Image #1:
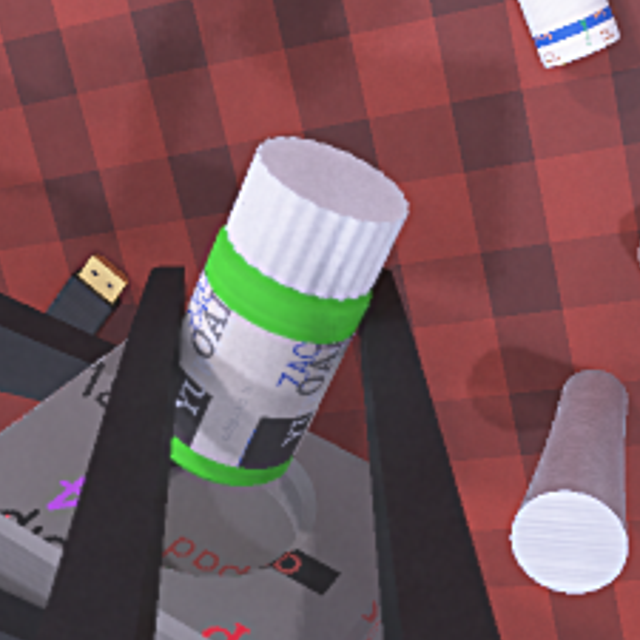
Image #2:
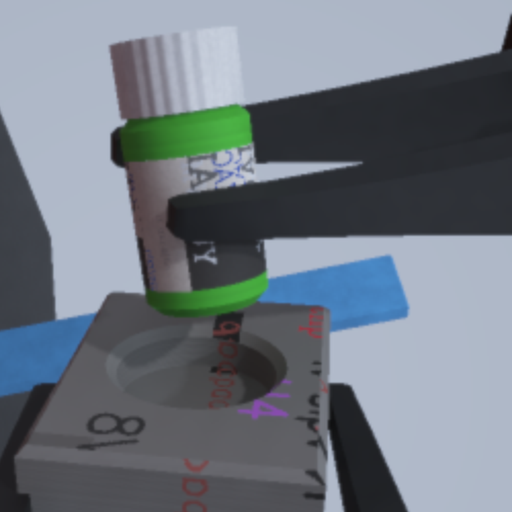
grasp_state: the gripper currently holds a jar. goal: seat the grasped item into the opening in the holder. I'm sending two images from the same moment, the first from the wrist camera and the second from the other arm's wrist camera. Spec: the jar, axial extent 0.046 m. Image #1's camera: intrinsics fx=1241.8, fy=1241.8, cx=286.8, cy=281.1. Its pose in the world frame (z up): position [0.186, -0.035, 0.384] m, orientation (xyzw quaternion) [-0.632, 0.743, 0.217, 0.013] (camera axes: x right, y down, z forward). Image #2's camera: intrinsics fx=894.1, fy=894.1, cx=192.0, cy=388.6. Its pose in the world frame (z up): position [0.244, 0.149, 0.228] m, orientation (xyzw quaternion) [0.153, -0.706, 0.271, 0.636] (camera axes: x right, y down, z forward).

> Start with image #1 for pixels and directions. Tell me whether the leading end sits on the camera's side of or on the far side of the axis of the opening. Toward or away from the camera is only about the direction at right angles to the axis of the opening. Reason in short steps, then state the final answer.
Image #1: leading end at (215, 442), opening at (207, 492)
Image #2: leading end at (208, 302), opening at (196, 363)
Let g be the gap along the axis, d the offset away from image #1's camera, and s the offset to the right in image #1
s ≈ -0.1 mm
In image #1 it looks 7.4 mm out along the axis: 0.73 g + 0.69 d = 7.4
In image #2 it looks 11.2 mm out along the axis: 0.89 g - 0.16 d + 0.44 s = 11.2
Solving: g = 12.2 mm, d = -2.2 mm
Answer: Camera's side

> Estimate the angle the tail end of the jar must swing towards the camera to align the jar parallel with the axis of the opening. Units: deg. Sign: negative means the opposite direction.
5

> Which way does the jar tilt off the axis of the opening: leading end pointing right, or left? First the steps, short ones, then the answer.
Leading end at (215, 442)
30 mm back along its center line: (288, 279)
If it were straight, that would be at (242, 276)
The difference has a component of 46.3 px right
At about 7.29 px/mm, that's 46.3 / 7.29 = 6.4 mm
Its tail end leans asin(6.4 / 30) = 12° that way, so its leading end points left
Answer: Left
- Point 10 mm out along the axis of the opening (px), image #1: (215, 444)
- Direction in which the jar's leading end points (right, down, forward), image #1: [-0.36, 0.81, 0.45]
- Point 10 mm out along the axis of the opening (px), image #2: (197, 315)
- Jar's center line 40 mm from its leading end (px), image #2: (177, 76)
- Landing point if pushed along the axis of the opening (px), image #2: (207, 361)
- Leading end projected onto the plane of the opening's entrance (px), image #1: (205, 502)

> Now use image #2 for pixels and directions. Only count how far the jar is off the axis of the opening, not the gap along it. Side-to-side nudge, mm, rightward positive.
-2.1 mm

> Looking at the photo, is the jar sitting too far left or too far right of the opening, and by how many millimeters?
Too far right, 2.1 mm

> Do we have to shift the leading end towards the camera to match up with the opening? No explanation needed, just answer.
Yes

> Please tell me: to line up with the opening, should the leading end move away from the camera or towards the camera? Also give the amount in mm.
Towards, 0.7 mm

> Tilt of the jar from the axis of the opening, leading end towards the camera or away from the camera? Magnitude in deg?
Towards, 10 degrees

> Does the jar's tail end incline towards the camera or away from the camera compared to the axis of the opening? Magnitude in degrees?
Away, 10 degrees
